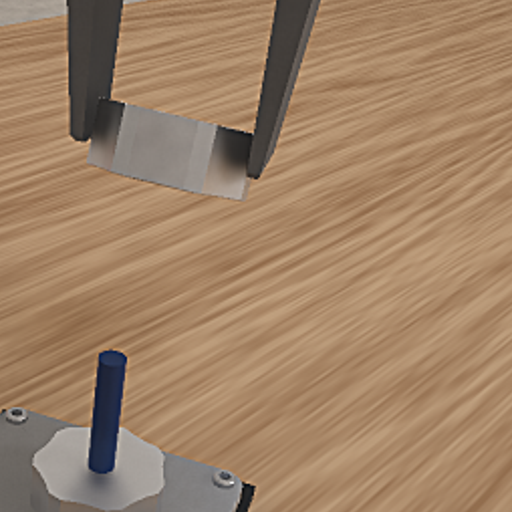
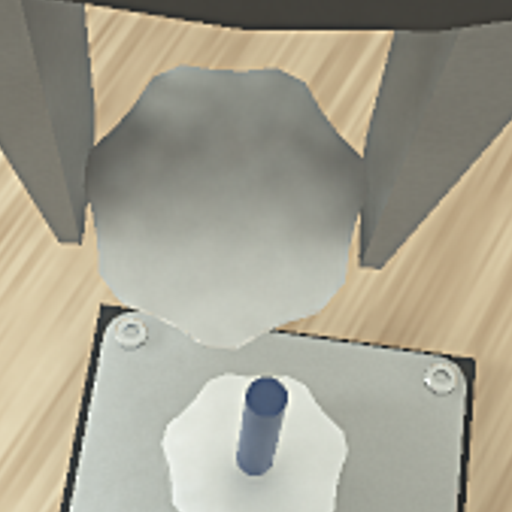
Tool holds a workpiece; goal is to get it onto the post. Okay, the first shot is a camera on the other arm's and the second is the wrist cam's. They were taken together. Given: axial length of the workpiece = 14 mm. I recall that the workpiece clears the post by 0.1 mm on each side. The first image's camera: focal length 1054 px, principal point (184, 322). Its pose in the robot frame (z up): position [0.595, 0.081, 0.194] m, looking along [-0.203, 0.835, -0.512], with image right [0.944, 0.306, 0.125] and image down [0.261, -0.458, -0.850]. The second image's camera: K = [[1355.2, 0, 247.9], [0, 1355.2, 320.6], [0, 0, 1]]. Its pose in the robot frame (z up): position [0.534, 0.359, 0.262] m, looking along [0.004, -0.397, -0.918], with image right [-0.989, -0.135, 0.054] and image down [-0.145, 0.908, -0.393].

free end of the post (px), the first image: (112, 358)
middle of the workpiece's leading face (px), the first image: (166, 181)
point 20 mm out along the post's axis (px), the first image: (120, 285)
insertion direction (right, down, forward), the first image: [-0.12, 0.85, 0.51]
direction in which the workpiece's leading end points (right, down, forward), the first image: [-0.23, 0.95, 0.19]
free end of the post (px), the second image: (266, 396)
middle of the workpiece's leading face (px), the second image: (226, 216)
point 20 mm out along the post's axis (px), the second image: (275, 350)
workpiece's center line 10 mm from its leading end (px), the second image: (225, 205)
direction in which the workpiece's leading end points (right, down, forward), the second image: [0.00, 0.05, 1.00]
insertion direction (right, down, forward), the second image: [-0.05, 0.39, 0.92]
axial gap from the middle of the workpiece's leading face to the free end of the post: 0.050 m
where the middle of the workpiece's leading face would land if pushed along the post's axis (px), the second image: (214, 359)
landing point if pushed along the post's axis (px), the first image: (141, 379)
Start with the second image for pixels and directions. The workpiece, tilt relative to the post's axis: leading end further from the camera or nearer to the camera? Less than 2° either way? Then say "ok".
further
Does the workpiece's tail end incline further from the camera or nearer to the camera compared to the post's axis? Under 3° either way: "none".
nearer
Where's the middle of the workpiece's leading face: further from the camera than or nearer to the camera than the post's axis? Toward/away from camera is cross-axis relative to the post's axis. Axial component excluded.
further
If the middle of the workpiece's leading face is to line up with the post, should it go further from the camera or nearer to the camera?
nearer
